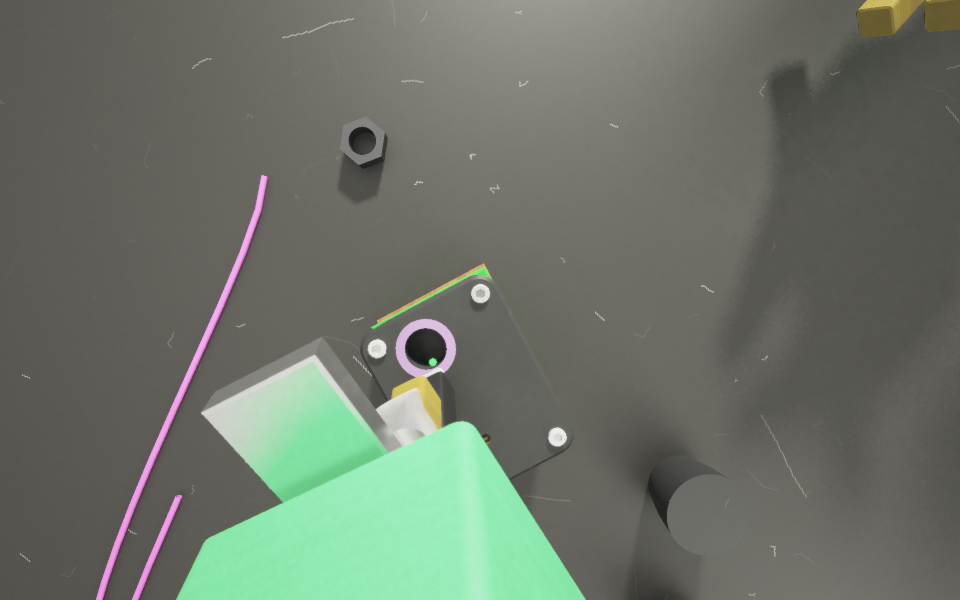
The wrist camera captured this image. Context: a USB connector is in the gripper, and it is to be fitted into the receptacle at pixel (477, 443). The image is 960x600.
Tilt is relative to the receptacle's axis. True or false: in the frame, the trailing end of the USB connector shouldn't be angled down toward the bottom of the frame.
True
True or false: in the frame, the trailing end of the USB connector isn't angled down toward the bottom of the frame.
False
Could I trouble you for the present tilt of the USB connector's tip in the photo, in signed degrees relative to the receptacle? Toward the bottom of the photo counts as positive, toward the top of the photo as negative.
-20°
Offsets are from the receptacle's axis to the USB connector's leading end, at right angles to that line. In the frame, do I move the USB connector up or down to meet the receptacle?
down
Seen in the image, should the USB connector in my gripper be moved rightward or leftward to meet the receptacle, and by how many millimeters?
Rightward, 13.5 mm
